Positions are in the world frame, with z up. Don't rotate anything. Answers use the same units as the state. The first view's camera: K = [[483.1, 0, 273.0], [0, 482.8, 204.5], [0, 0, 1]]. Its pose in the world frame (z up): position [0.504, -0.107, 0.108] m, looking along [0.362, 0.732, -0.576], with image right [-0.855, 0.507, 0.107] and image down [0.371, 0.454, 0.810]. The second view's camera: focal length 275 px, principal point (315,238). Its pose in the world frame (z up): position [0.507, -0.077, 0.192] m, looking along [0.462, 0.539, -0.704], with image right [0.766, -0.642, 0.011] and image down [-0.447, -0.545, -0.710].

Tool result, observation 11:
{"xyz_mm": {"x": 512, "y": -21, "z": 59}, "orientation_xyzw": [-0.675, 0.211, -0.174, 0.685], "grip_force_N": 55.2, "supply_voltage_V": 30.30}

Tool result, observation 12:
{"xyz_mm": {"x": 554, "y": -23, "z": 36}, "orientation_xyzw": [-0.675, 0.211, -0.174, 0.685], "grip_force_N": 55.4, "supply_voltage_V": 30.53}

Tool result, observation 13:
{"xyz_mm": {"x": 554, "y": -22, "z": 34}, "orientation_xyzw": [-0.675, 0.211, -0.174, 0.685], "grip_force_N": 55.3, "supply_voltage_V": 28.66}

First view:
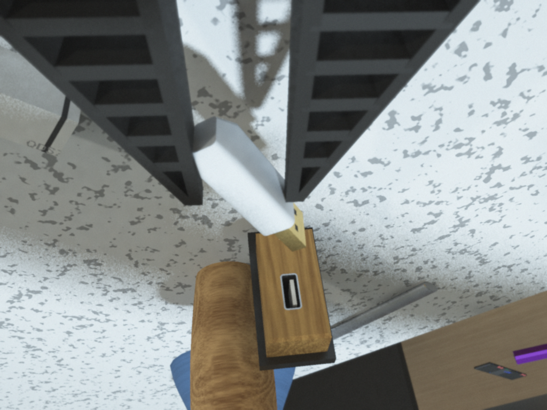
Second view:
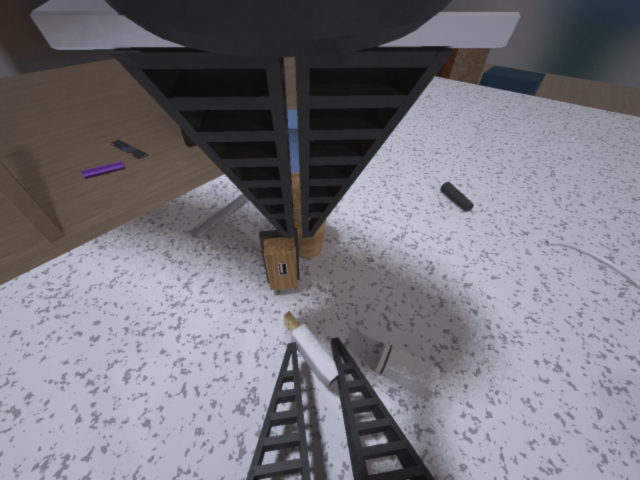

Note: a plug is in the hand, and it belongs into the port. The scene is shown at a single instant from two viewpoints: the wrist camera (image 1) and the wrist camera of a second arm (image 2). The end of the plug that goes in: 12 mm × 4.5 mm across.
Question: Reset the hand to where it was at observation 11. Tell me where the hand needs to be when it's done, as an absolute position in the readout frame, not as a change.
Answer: {"x": 512, "y": -21, "z": 59}
